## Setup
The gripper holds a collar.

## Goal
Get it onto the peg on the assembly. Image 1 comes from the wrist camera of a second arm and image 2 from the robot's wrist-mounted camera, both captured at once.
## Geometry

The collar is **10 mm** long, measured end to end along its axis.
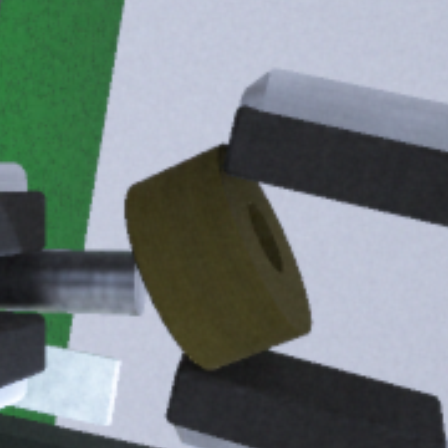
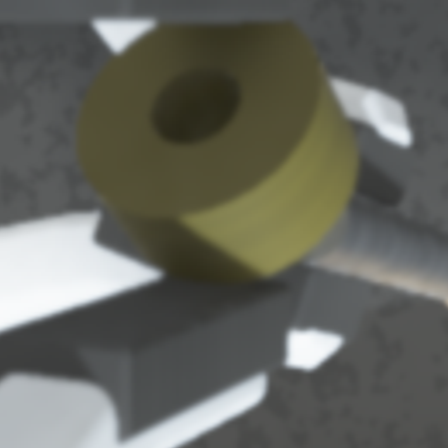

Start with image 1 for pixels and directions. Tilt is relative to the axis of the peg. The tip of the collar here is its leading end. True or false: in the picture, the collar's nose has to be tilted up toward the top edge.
True

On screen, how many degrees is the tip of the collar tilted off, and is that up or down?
23°, down

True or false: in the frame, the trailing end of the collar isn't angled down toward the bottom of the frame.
True

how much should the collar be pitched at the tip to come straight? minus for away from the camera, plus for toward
+9°

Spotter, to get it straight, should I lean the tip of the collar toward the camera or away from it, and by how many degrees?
Toward the camera, 9°

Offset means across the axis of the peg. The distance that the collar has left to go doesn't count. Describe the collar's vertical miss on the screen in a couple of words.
Too far up

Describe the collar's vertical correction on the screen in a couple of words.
Move it down

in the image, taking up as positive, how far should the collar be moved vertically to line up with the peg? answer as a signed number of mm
-0.8 mm

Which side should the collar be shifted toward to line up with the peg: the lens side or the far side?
the far side

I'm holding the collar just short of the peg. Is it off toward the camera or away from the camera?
It's off toward the camera.
